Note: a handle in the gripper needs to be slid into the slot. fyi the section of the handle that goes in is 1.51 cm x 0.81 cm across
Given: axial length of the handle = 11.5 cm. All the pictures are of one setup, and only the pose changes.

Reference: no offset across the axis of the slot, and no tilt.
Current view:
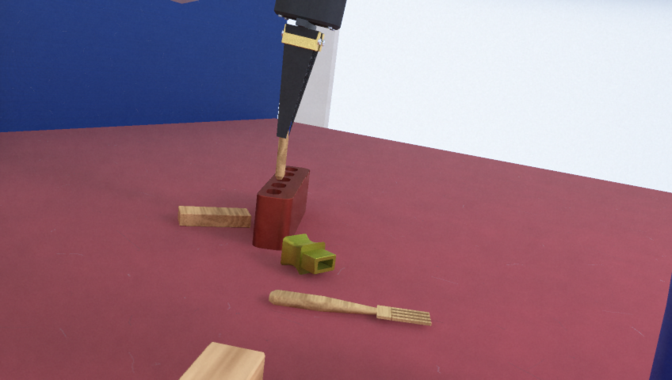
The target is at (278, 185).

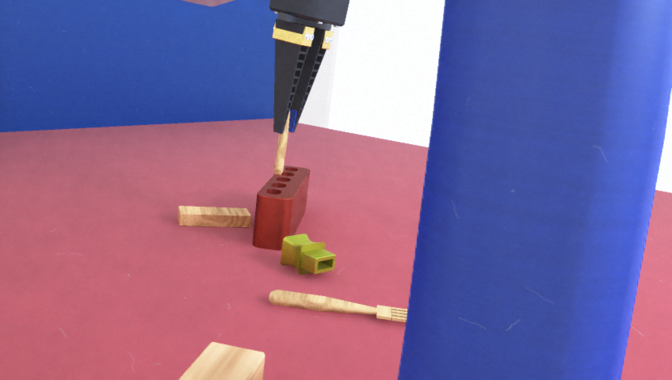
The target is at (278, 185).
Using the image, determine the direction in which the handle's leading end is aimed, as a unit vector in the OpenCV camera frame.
[-0.13, 0.98, -0.13]

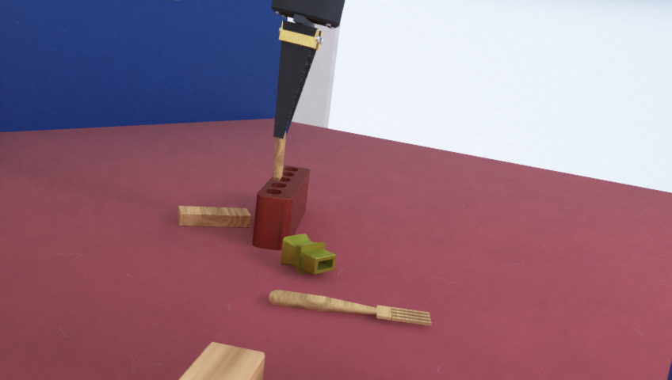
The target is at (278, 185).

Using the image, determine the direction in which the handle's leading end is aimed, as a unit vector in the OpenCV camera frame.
[-0.11, 0.96, 0.26]

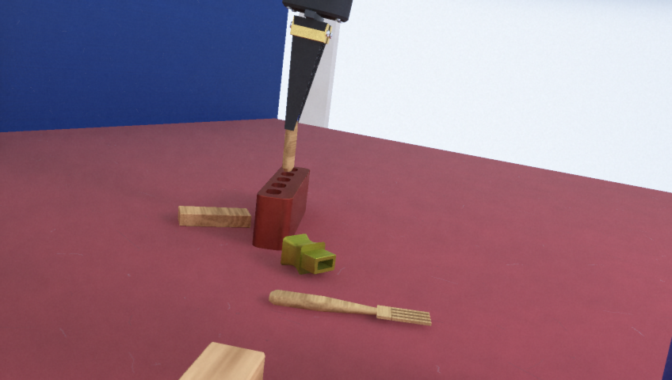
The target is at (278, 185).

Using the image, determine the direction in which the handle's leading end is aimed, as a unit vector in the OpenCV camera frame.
[-0.11, 0.95, 0.30]

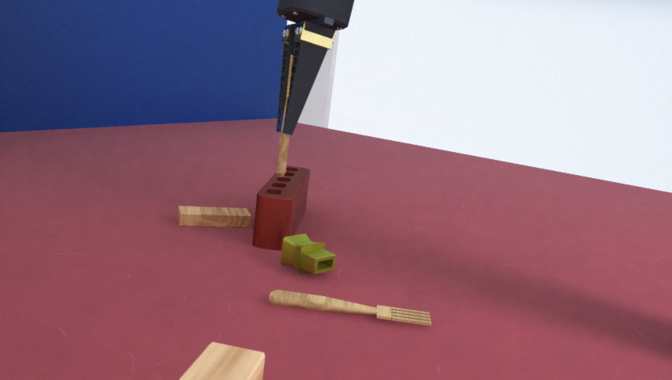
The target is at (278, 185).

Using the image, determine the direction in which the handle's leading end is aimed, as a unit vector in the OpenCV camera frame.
[-0.12, 0.97, 0.22]
